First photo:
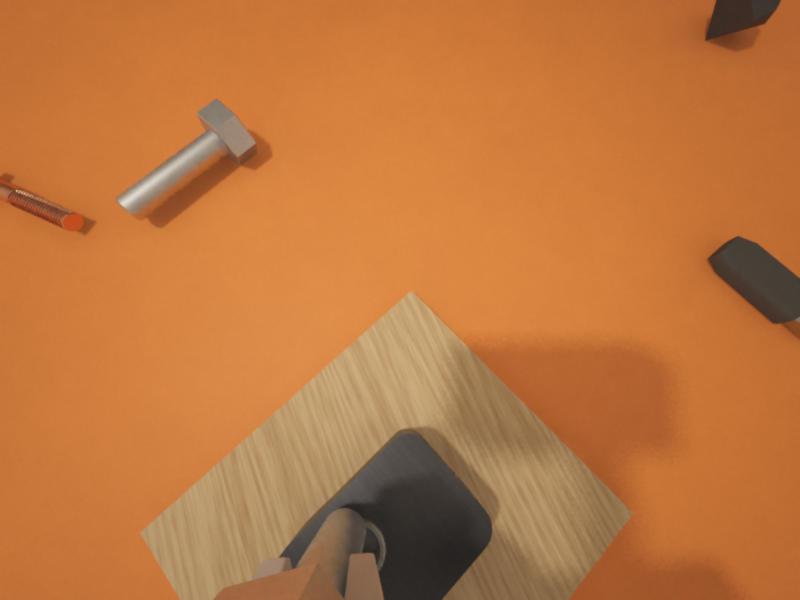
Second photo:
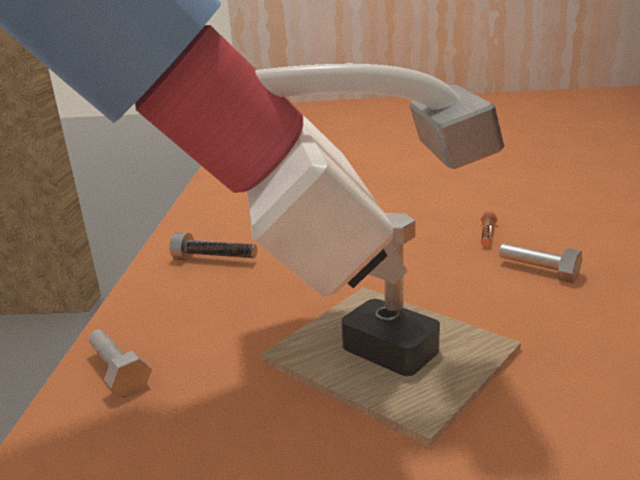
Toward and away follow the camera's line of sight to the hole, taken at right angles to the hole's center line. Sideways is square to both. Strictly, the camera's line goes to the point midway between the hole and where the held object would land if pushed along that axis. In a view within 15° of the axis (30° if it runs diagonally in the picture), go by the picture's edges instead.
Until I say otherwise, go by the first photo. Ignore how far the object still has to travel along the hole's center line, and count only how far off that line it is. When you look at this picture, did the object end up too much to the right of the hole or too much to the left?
left
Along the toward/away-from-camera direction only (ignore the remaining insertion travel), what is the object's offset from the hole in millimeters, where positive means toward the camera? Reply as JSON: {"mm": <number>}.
{"mm": 3.2}
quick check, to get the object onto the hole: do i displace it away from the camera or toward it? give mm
away from the camera, 3.2 mm
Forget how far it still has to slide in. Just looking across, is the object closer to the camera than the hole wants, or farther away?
closer
